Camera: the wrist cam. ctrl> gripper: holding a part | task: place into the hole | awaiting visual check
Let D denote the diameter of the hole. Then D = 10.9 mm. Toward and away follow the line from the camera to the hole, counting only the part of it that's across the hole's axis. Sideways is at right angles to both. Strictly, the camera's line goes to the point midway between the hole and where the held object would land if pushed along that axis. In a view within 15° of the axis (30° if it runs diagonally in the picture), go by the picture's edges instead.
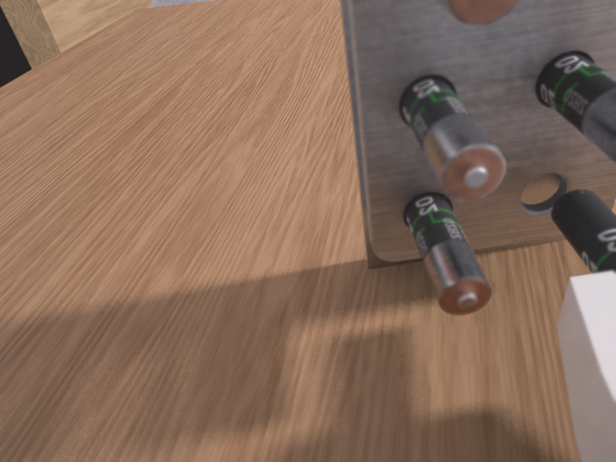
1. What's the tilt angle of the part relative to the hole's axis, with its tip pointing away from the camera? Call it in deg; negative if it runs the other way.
3
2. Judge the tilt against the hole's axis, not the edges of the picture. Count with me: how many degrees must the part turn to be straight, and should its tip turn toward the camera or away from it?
3 degrees, toward the camera.
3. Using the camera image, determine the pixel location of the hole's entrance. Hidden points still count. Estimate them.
(545, 194)
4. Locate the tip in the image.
(574, 207)
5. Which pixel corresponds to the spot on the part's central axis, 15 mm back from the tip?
(607, 247)
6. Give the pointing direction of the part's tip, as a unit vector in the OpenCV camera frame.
[-0.01, -0.58, 0.81]
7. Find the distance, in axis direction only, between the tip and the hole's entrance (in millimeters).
7 mm
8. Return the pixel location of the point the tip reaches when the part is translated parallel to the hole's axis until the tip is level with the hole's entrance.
(559, 191)
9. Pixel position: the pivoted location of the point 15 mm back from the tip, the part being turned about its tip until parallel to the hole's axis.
(610, 249)
